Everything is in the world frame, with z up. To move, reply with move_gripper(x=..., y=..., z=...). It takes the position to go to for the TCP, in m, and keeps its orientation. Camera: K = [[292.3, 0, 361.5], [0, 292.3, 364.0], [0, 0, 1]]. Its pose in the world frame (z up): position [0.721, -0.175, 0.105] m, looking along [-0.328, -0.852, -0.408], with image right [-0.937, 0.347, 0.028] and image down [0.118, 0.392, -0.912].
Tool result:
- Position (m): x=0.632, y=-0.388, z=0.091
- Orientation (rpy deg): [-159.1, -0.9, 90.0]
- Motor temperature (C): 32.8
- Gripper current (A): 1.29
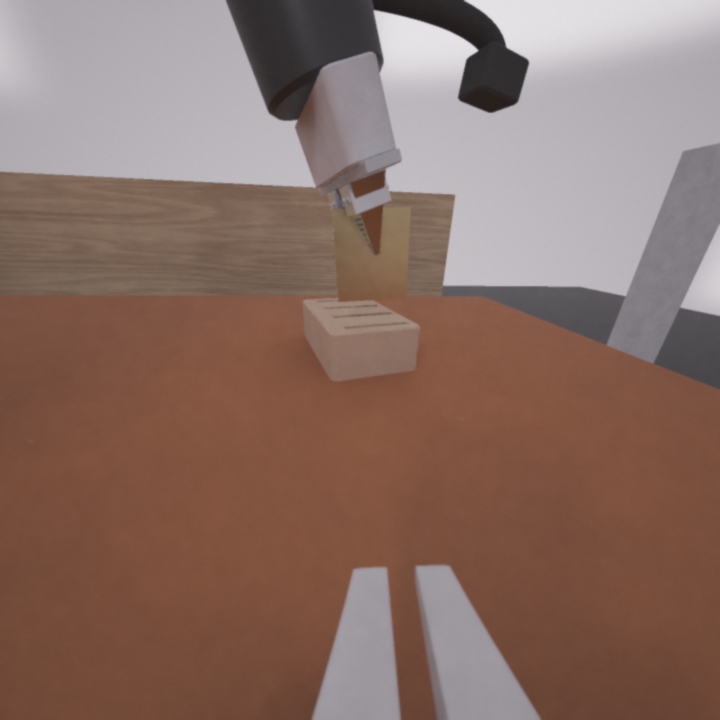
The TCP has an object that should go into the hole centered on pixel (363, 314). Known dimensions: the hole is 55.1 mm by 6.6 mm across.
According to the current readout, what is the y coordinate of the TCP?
-0.388
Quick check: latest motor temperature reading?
32.8 C
